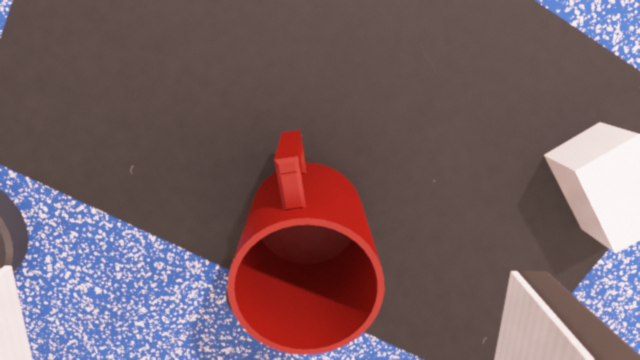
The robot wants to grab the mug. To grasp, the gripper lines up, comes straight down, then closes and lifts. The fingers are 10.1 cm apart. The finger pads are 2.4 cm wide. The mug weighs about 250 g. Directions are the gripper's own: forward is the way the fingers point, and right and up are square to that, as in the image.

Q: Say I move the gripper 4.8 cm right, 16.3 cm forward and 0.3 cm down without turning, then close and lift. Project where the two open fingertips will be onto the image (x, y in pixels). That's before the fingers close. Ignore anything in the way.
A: (288, 145) and (464, 148)

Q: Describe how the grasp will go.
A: A finger hits the mug on the way in.
